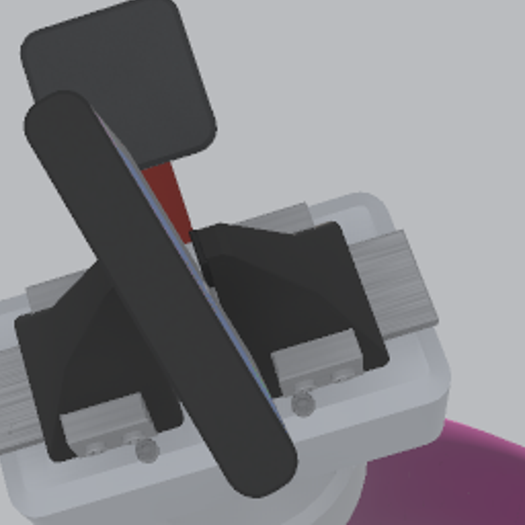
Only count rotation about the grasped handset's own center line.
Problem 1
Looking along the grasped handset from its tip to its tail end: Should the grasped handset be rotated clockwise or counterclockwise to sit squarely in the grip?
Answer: clockwise
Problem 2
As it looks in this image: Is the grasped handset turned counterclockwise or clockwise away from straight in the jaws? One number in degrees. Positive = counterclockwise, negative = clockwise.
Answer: 13
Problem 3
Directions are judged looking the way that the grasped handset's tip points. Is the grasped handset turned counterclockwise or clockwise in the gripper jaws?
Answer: clockwise
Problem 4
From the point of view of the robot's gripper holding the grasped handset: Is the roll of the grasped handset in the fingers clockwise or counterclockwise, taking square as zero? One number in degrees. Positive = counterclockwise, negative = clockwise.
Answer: -13
